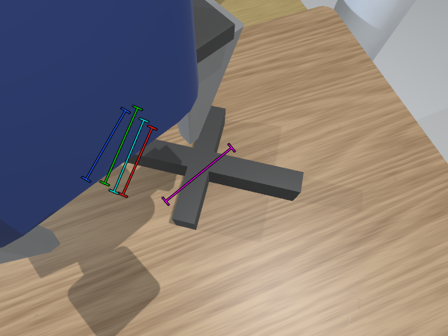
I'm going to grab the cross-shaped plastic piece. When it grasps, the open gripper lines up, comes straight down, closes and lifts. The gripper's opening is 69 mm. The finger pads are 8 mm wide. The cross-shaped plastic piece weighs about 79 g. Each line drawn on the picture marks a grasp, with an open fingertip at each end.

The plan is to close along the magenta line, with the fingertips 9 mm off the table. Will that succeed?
Yes
